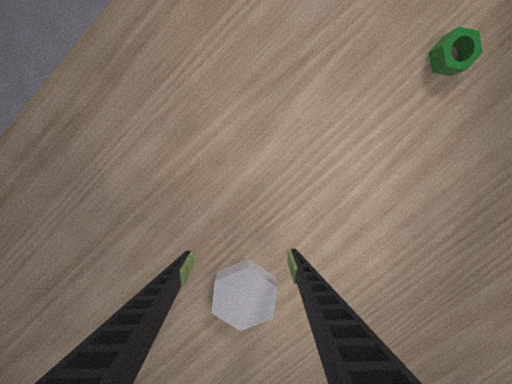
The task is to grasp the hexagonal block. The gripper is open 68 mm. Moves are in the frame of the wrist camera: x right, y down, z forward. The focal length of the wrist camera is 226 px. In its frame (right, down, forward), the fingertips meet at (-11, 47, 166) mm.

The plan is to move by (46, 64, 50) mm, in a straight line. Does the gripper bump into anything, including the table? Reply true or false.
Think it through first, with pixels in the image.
Path of the gripper's tip: (241, 256) to (292, 308)
Height above the table: 32 mm to -4 mm
After 43 mm, a finger hits the hexagonal block at (227, 289).
Answer: true

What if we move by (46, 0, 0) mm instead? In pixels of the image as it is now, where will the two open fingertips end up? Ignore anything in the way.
(257, 257) and (349, 255)

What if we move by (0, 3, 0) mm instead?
(194, 261) and (287, 259)

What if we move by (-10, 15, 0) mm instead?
(180, 277) and (273, 275)

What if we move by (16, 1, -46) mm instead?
(200, 284) and (327, 281)

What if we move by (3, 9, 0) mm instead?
(198, 269) and (290, 267)
